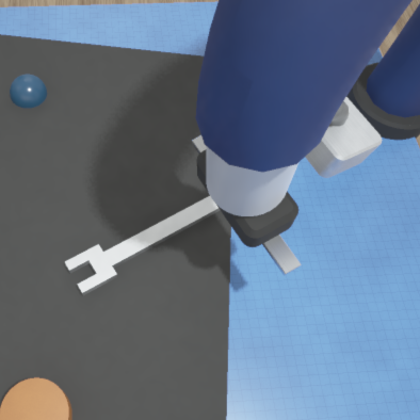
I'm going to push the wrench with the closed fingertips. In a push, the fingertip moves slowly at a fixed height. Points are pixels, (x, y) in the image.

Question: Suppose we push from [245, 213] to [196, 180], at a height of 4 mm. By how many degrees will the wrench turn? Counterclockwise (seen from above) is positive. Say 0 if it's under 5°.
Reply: 22
